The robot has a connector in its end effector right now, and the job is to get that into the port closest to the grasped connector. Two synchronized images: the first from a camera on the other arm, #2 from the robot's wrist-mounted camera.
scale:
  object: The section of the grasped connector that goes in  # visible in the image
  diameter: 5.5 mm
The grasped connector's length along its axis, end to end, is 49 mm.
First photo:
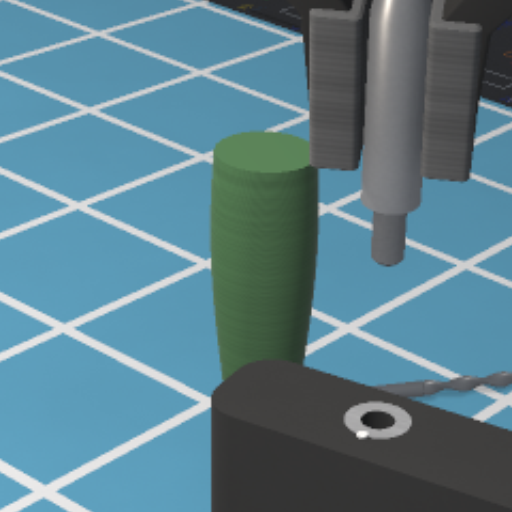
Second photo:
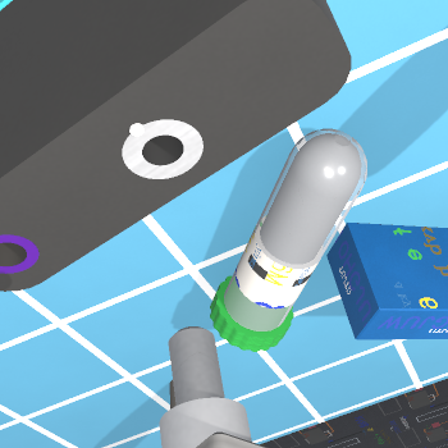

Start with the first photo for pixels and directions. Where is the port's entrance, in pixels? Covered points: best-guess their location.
(377, 420)
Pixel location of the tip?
(387, 260)
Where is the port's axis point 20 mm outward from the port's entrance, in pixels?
(384, 319)
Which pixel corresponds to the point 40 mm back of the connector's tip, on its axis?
(401, 28)
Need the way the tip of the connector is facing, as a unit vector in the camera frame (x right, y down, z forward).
[-0.08, 0.83, 0.56]
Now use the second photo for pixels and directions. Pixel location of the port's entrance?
(163, 150)
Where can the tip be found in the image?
(190, 335)
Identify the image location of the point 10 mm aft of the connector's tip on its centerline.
(201, 410)
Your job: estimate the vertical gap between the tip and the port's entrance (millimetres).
32 mm
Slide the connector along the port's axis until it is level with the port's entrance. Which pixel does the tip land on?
(154, 147)
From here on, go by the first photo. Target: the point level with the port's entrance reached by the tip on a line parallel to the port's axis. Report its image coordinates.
(377, 424)
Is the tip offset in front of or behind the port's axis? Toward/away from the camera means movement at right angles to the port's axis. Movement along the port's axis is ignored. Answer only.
in front
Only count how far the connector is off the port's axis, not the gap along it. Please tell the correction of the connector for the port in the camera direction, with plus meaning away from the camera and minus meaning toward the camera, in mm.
+1 mm
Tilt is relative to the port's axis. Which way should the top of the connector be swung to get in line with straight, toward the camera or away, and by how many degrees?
Away from the camera, 2°
